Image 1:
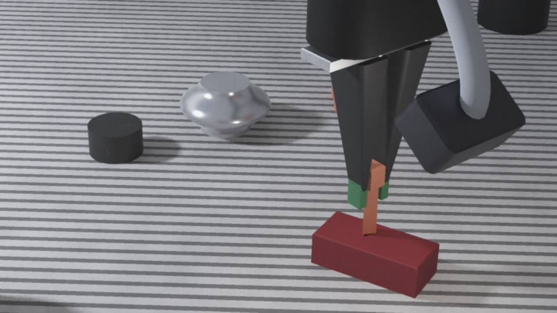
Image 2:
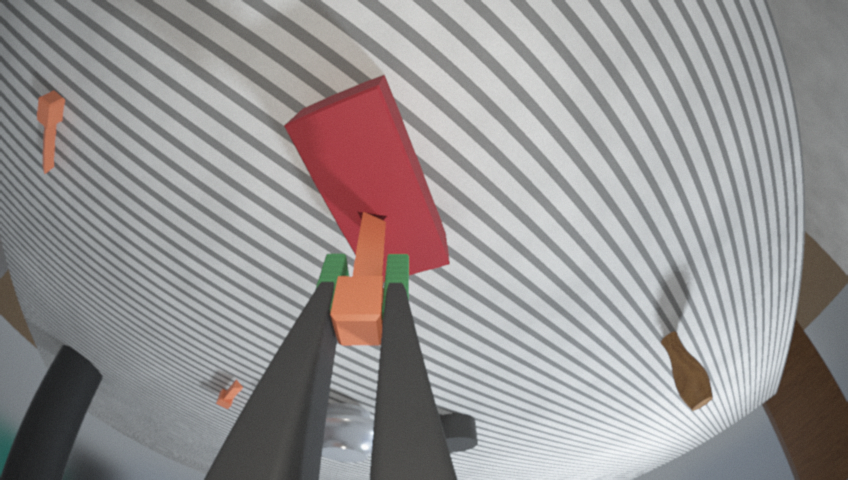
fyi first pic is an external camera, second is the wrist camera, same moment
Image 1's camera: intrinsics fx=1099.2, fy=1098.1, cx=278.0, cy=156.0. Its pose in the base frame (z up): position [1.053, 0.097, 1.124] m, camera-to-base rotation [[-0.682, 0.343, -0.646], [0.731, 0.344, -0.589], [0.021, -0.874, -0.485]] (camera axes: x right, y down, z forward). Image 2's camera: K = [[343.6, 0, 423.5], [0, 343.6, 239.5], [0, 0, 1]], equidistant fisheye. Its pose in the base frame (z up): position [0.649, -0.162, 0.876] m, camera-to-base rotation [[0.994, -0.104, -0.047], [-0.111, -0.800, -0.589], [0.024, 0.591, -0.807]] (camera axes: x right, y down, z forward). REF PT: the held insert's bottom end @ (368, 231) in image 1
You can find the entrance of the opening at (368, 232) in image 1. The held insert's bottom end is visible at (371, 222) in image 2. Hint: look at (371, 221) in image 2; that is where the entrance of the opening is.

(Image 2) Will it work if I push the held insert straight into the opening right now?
Not yet. Twist the held insert 20 degrees counterclockwise, as seen from its tail end. Then guide it straight in.

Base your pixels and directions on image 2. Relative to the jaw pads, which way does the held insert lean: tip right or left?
Left
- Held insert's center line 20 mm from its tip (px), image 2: (366, 262)
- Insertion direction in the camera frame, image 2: [-0.02, -0.59, 0.81]
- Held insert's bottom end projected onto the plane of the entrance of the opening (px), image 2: (371, 221)
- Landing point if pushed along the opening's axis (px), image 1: (368, 231)

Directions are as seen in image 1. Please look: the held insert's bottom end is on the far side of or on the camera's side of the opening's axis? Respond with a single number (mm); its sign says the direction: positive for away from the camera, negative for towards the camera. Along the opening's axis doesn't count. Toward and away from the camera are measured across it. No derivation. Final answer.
0.1
